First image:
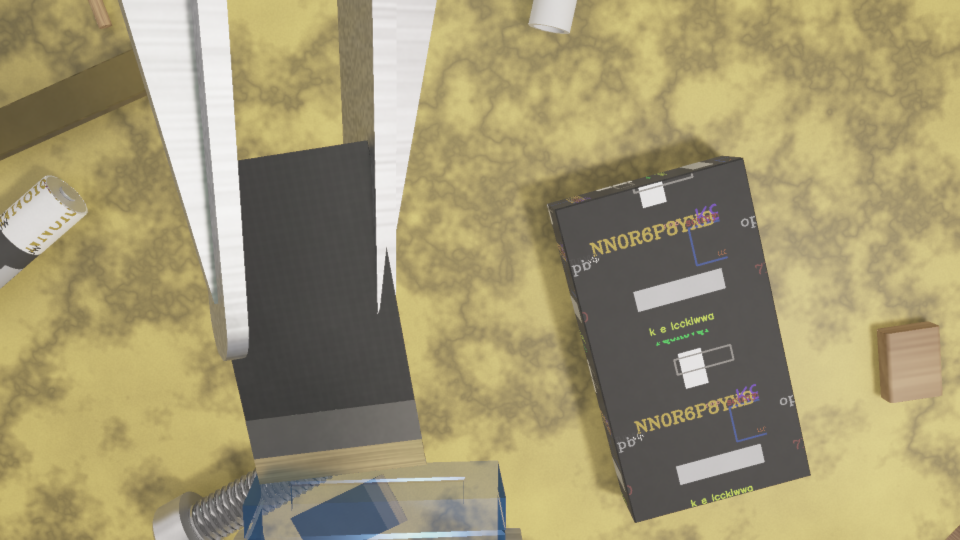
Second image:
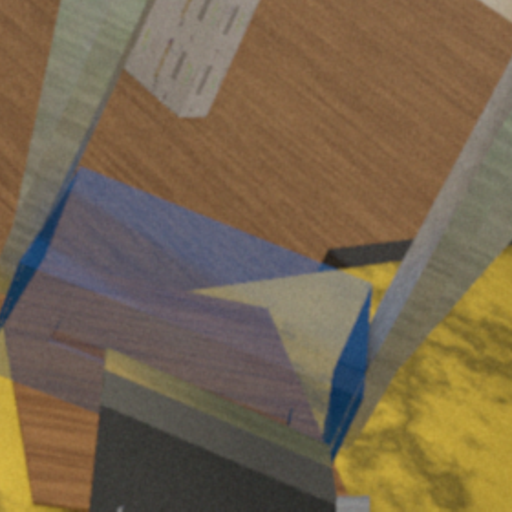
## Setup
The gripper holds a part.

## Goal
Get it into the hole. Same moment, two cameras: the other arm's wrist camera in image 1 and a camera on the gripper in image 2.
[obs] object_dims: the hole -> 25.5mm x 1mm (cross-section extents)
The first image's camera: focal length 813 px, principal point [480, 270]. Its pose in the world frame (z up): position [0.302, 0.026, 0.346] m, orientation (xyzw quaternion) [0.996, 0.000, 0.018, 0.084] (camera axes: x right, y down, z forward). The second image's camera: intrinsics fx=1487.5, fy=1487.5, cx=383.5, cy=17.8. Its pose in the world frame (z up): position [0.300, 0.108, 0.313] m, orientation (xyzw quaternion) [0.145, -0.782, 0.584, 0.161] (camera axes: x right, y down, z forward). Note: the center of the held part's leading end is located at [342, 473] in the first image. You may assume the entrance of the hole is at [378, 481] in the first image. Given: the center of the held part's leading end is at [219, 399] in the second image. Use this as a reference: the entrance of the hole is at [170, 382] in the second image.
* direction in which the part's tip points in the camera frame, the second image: [-0.12, -0.30, 0.95]
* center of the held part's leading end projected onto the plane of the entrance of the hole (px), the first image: [342, 487]
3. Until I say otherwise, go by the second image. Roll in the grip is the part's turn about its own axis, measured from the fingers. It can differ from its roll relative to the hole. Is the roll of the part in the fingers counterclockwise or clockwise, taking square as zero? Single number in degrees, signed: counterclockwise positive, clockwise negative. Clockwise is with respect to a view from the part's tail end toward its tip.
-32
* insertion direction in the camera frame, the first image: [0.00, 0.98, 0.20]
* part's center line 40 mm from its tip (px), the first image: [286, 204]
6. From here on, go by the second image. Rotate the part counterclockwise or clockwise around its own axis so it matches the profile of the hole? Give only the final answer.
counterclockwise
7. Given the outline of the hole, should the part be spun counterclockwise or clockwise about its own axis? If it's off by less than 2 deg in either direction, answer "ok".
counterclockwise
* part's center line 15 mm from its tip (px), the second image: [222, 490]
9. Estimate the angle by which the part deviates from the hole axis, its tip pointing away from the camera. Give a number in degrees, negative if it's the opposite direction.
-1
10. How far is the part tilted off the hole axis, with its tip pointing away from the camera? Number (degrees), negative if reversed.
-1
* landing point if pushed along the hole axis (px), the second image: [222, 388]
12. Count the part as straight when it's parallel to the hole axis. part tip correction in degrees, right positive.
9
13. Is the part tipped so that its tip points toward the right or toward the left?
Its tip points toward the left.
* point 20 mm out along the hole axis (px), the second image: [133, 493]
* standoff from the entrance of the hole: 0.0021 m
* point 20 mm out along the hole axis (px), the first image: [375, 352]
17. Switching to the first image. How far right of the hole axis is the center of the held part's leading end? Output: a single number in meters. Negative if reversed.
-0.0051
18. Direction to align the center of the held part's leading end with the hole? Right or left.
right
